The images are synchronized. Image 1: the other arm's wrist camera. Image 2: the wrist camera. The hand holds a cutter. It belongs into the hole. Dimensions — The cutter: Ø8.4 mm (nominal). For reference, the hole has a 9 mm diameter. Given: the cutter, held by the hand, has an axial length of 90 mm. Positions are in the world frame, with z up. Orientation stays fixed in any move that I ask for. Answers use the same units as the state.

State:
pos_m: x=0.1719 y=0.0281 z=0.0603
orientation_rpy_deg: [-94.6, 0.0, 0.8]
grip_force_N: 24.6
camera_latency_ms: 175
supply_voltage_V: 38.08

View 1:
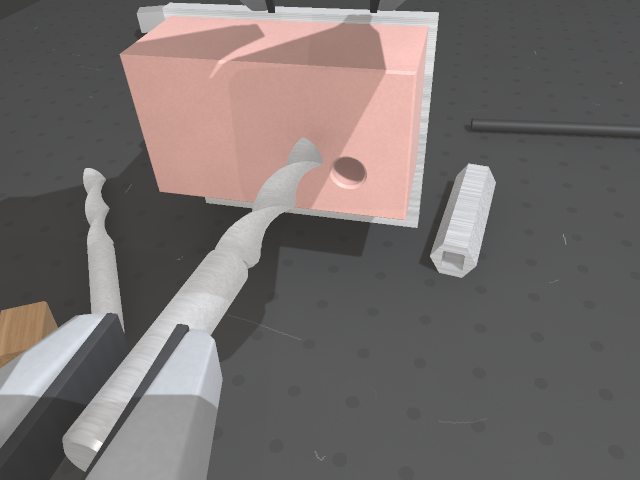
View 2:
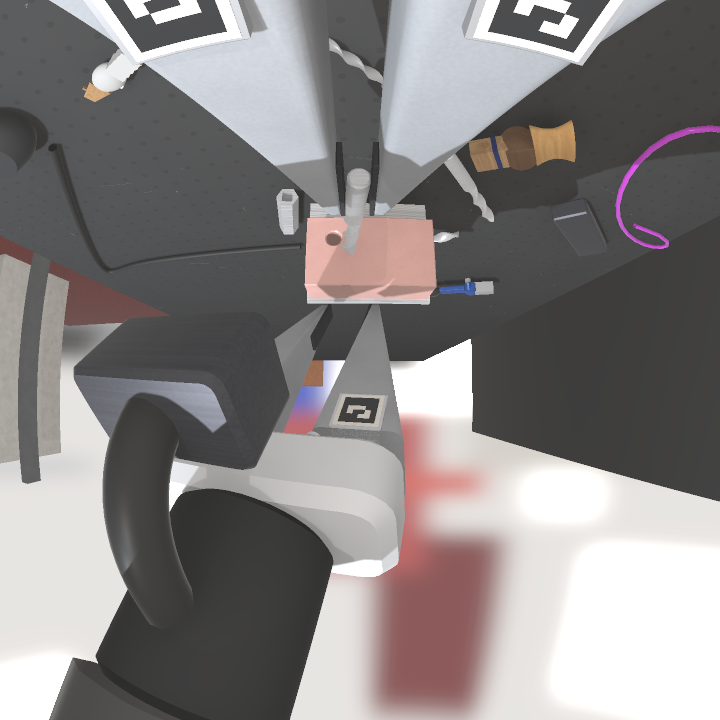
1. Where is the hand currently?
x=0.1719 y=0.0281 z=0.0603
